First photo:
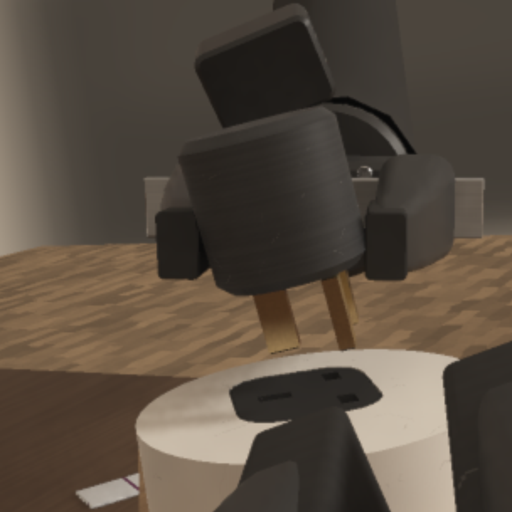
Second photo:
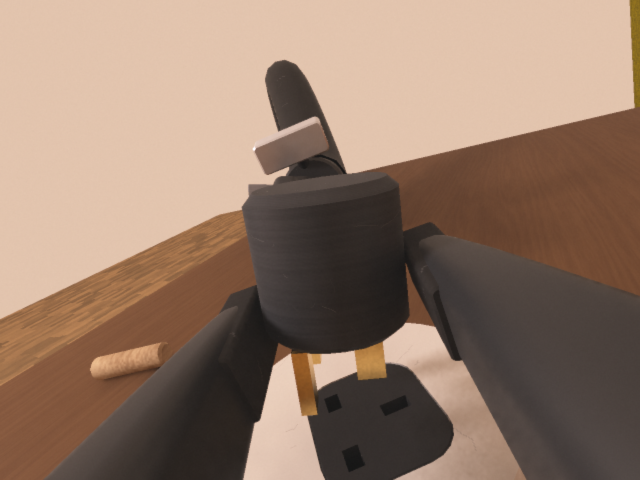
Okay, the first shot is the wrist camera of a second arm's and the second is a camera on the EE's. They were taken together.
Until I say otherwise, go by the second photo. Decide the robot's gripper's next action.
Tilt the held power plug's rear end 9° left, pivoting on its lower end. Twist it 15° counterclockwise, as seen from its rear end. Shift the held power plug 4.1 mm right and 1.9 mm to the near side. Then slide it straight in.
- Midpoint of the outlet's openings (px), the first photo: (303, 392)
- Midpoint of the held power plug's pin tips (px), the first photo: (314, 342)
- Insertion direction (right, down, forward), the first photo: [0.09, 0.97, 0.24]
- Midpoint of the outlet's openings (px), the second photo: (372, 415)
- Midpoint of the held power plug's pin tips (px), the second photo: (345, 378)
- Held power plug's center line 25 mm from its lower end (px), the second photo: (334, 298)
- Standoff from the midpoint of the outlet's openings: 13.3 mm
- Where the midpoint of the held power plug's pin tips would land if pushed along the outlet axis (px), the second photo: (357, 414)
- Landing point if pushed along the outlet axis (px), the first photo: (319, 392)
